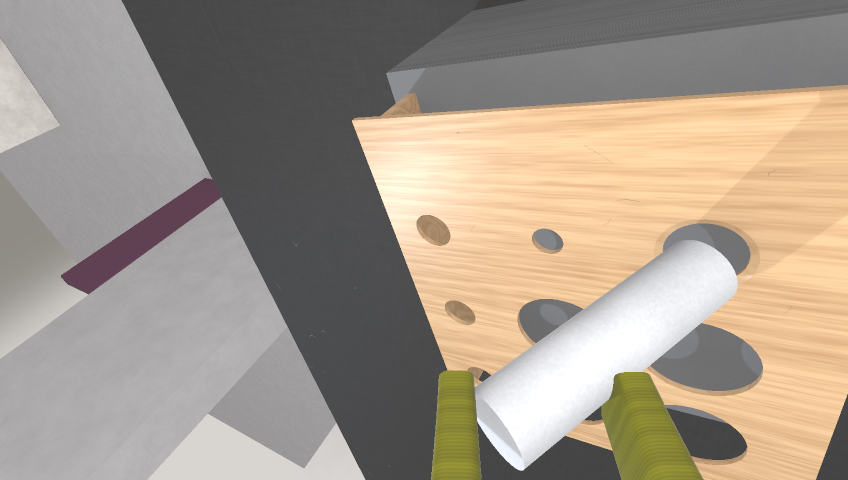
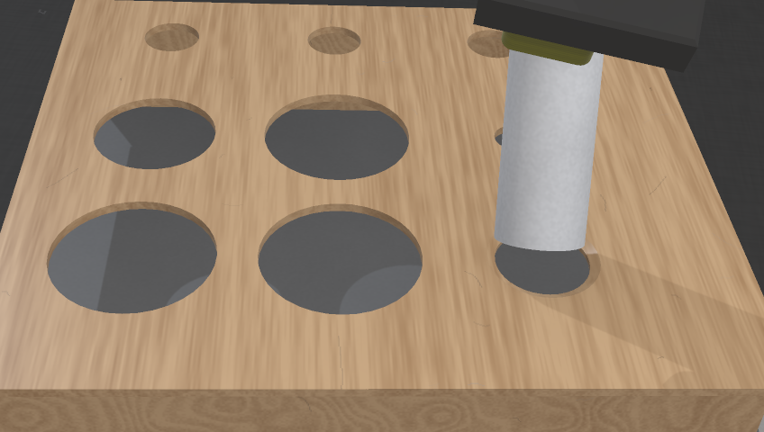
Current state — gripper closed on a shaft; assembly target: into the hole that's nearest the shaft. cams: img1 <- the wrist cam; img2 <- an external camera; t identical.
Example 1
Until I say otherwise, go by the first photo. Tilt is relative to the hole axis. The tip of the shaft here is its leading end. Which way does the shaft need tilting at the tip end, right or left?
Left
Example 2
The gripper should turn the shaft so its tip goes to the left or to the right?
So the tip goes to the left.
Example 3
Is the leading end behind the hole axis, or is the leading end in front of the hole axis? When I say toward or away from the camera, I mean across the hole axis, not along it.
behind
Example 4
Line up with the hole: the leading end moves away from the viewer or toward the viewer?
toward
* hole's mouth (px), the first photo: x=704, y=256
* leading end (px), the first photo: x=700, y=271
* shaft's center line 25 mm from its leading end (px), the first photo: x=623, y=331
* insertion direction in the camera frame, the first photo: [0.48, -0.61, 0.63]
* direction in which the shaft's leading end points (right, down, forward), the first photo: [0.82, -0.46, 0.32]
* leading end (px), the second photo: x=539, y=240
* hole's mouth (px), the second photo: x=543, y=257
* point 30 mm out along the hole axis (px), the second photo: x=570, y=119
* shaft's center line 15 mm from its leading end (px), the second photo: x=546, y=156
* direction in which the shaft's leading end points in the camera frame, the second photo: [-0.06, 0.98, 0.21]
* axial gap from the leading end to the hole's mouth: 3.9 mm
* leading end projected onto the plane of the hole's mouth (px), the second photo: x=536, y=256
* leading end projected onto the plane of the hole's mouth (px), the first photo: x=702, y=260
